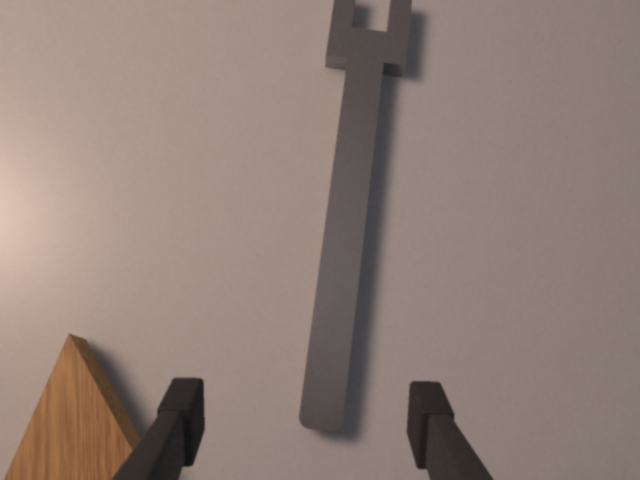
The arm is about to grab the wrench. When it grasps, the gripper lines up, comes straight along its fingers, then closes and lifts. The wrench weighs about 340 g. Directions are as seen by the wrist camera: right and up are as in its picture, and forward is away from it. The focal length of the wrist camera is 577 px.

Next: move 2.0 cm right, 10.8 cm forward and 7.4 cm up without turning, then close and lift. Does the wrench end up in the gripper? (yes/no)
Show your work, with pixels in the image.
Open fingertips: [297, 172] and [416, 174]
Their height above the table: 0.8 cm
Way in: clear.
The fingers overlap it by 0.6 cm from their tips.
Width at the pads: 1.8 cm
Once gripped, the pads press on it about 10° from head-on.
Weight: about 340 g
Center of mass: [351, 169]
The pads can hold that.
Answer: yes

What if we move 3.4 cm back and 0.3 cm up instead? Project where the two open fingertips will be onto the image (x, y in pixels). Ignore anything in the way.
[171, 436] and [432, 440]

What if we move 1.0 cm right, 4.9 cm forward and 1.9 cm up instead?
[261, 311] and [415, 313]

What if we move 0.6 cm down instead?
[204, 428] and [407, 431]

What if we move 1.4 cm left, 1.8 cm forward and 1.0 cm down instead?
[168, 423] and [351, 426]
